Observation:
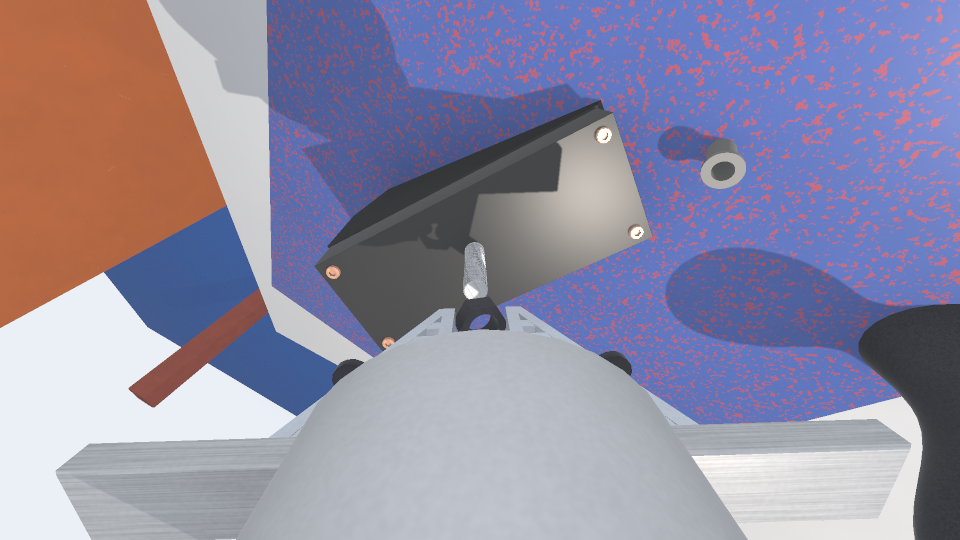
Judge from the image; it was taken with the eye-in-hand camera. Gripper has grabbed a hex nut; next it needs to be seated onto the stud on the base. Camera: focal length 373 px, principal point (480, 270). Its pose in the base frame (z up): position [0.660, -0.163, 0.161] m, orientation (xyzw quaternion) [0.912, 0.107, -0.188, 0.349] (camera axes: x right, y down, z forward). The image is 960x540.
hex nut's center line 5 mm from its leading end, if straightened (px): (477, 326)
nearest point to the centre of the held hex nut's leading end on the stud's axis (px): (476, 307)
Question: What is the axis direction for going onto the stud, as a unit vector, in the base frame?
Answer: [-0.41, -0.28, -0.87]
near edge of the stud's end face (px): (475, 280)
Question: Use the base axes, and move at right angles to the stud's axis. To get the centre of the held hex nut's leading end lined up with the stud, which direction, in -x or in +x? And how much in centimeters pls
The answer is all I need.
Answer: 0.1 cm -x
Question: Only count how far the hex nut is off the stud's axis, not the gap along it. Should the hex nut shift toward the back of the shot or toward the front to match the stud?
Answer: Toward the front
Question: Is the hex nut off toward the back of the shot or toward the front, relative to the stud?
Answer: Toward the back
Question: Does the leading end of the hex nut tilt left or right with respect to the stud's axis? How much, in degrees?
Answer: 16.2° left
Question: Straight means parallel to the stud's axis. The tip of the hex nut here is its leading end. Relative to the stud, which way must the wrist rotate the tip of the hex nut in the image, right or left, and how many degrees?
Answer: Right, 16.2 degrees
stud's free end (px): (475, 291)
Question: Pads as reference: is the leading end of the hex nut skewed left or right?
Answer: left
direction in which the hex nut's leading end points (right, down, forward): [-0.30, -0.36, 0.89]
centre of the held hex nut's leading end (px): (476, 316)
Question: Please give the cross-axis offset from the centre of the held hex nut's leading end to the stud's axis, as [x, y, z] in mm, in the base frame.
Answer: [-0.8, 3.3, -0.7]
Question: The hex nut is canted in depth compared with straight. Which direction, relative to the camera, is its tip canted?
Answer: Away from the camera
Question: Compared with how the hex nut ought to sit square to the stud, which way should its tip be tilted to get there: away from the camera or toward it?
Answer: Toward it
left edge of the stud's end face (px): (463, 291)
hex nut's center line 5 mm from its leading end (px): (482, 324)
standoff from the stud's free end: 0.9 cm
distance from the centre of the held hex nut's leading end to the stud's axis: 0.3 cm
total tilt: 16.8°
